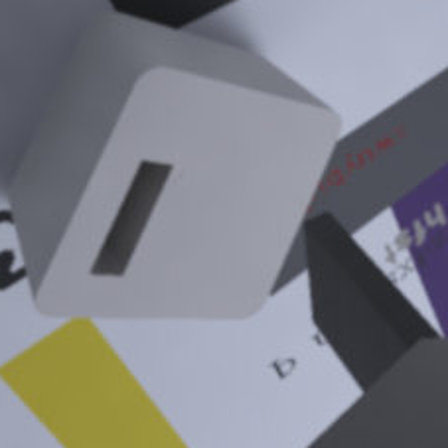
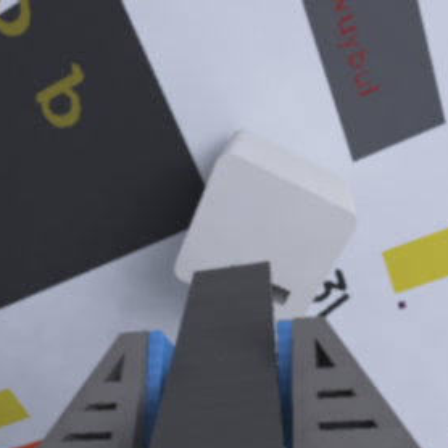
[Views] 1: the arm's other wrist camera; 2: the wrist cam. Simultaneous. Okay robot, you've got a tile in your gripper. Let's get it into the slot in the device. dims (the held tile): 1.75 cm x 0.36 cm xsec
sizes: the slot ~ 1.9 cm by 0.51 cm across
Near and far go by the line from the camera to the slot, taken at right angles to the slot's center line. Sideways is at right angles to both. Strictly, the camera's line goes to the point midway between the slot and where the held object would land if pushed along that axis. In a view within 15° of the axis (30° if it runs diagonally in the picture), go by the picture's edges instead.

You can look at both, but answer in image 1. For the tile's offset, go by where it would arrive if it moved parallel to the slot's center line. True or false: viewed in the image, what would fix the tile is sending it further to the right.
False
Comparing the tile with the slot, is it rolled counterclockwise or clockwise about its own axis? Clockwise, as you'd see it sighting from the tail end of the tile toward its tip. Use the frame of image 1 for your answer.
Counterclockwise
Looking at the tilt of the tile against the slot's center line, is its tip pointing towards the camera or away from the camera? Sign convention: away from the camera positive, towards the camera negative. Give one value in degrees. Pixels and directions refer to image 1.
-5
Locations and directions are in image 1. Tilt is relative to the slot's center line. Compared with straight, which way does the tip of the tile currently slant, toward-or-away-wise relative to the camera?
Toward the camera
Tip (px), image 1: [319, 266]
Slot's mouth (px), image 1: [132, 218]
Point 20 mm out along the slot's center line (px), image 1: [168, 286]
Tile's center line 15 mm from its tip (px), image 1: [375, 337]
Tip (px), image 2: [232, 273]
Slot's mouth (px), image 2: [258, 285]
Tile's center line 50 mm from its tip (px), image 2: [221, 391]
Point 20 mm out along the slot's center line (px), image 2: [252, 316]
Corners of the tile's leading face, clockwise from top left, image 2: [193, 271], [269, 260], [271, 275], [196, 285]
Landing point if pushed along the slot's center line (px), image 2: [245, 229]
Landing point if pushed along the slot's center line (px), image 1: [237, 171]
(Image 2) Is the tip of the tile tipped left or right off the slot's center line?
Left
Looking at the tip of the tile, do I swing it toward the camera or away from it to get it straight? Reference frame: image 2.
Toward
